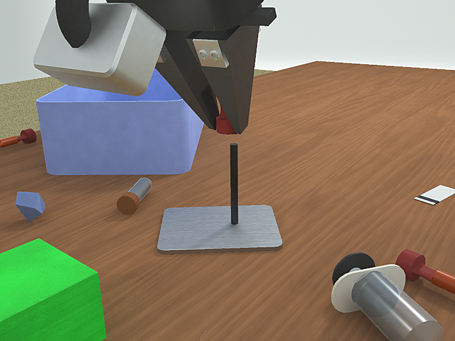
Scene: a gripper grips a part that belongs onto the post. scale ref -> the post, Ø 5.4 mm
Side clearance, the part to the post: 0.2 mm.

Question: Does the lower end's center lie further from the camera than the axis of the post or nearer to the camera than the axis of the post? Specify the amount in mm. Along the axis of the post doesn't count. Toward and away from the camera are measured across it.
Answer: Can't tell exactly from this view: probably between 2.0 mm nearer and 8.0 mm further. I'd look again from closer, or from another side.
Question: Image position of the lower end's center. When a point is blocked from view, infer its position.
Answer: (228, 131)
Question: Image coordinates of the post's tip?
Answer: (233, 144)
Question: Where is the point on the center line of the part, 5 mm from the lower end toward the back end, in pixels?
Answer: (228, 124)
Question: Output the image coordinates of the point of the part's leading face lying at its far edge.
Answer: (228, 128)
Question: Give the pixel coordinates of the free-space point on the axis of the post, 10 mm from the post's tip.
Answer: (233, 130)
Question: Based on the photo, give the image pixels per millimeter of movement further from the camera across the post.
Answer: 0.4
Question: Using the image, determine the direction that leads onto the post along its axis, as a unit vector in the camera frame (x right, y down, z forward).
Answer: [0.01, 0.94, 0.35]
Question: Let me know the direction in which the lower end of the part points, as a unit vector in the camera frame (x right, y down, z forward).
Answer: [0.01, 0.94, 0.35]
